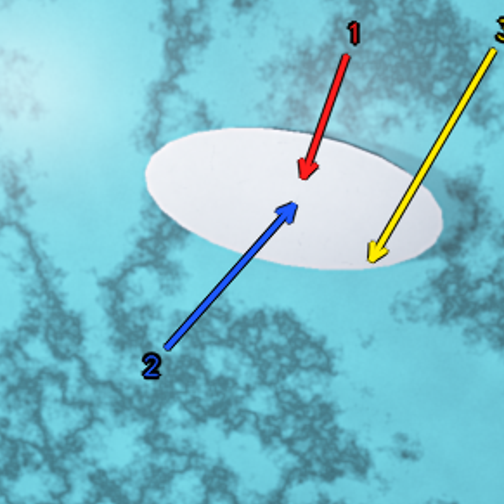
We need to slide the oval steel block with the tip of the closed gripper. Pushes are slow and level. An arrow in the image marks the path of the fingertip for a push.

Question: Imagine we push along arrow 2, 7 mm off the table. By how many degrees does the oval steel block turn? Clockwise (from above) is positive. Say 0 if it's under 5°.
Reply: 0
